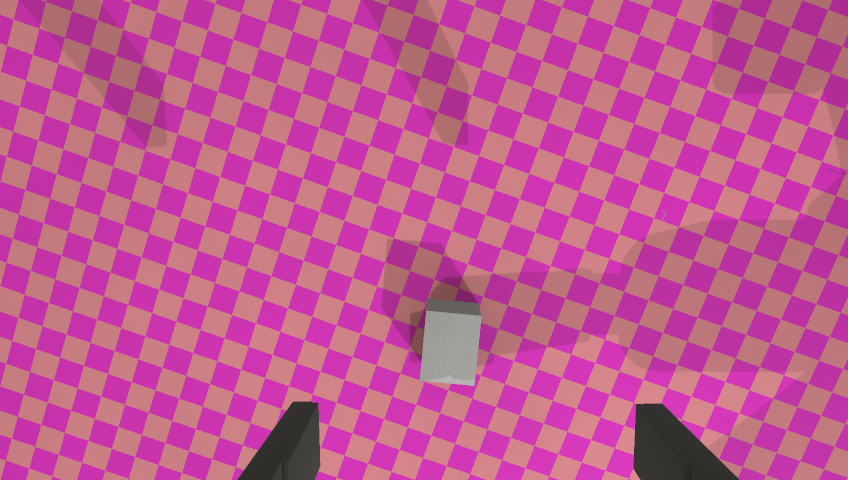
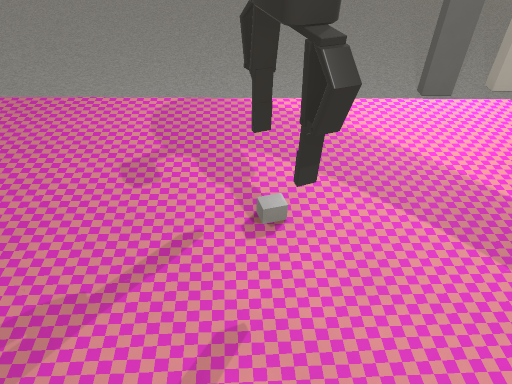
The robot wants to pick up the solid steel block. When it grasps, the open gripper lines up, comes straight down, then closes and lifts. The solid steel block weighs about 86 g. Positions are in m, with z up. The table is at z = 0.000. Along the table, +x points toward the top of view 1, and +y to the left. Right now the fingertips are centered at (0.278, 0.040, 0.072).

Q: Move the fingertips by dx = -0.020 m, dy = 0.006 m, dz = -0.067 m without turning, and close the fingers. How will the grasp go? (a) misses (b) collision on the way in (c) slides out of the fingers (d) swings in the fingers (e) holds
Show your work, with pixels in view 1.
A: Open fingertips: (338, 406) and (561, 407)
Their height above the table: 0.005 m
Way in: clear.
Between the pads: nothing. They close 0.005 m to the side of it.
Answer: a
